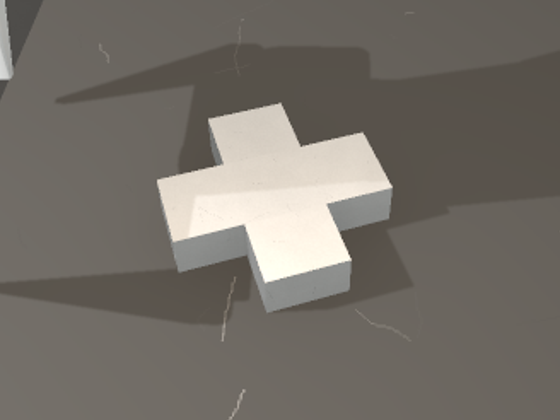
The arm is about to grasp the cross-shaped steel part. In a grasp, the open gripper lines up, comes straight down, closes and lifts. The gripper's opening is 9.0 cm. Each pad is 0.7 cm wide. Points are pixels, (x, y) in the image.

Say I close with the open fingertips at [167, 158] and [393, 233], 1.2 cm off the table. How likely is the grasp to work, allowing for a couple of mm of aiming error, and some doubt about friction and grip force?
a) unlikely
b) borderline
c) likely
c
